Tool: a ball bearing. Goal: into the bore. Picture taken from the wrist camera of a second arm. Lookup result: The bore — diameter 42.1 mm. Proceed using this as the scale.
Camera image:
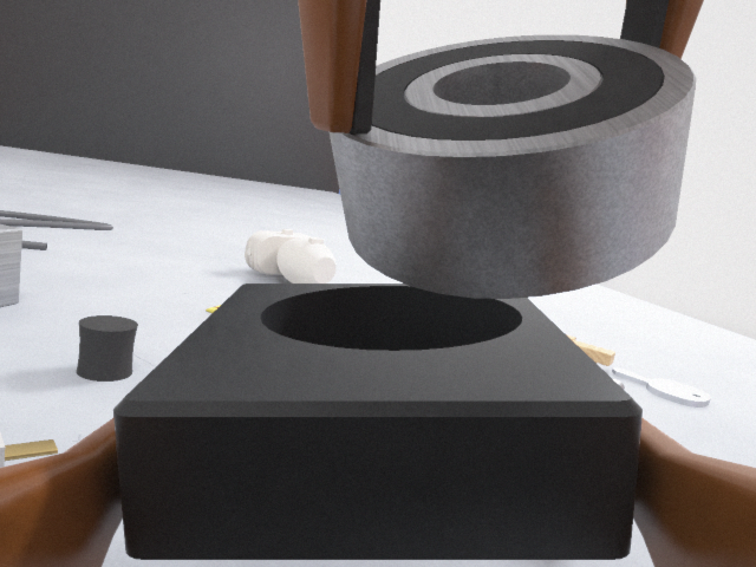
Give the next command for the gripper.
Swing the ball bearing's back end 5° right and 23° farther from the camera, pivoting on its leading end. Move the ball bearing 16 mm left and 17 mm farther from the camera. Then slide it straight in.
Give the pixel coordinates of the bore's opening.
[390, 311]
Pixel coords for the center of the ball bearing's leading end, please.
[503, 205]
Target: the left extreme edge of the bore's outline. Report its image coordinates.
[265, 308]
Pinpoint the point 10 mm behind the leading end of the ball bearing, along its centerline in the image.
[501, 132]
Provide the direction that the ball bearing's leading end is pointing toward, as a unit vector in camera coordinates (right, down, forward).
[0.13, 0.82, 0.55]
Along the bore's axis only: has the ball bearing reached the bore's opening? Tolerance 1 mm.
No
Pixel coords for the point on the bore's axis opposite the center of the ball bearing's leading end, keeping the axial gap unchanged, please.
[391, 196]
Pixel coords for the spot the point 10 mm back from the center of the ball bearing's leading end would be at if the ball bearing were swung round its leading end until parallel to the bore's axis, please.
[506, 126]
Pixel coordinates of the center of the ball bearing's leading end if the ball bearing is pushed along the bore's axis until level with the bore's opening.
[497, 344]
